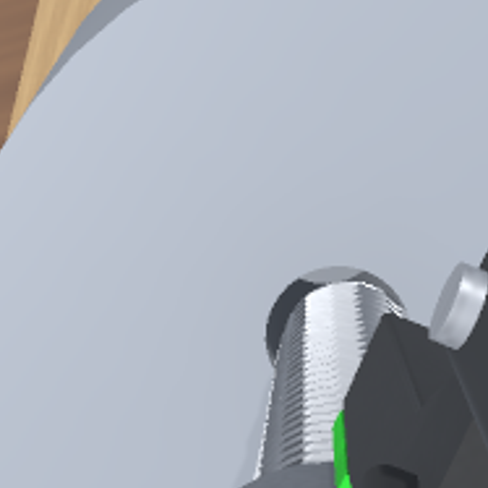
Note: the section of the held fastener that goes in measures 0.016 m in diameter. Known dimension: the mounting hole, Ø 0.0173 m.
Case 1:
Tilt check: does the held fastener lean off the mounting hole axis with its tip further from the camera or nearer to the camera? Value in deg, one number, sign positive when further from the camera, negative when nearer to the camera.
2
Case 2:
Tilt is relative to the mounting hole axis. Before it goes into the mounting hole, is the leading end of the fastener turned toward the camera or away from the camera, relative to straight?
away
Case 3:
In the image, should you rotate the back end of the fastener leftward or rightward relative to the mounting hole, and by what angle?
Rightward, 3°
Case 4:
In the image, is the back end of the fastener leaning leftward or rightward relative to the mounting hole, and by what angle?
Leftward, 3°
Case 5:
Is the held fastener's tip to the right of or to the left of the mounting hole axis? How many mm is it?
1 mm right
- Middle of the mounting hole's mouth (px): [338, 336]
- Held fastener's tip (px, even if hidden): [348, 344]
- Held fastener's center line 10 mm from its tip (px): [347, 369]
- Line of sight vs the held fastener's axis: 17°
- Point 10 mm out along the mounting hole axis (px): [341, 364]
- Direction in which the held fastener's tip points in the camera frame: [0.05, -0.39, 0.92]
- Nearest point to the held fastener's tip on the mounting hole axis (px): [339, 347]
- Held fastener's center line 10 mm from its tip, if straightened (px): [352, 372]
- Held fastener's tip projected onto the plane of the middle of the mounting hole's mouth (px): [347, 333]
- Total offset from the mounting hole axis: 1 mm
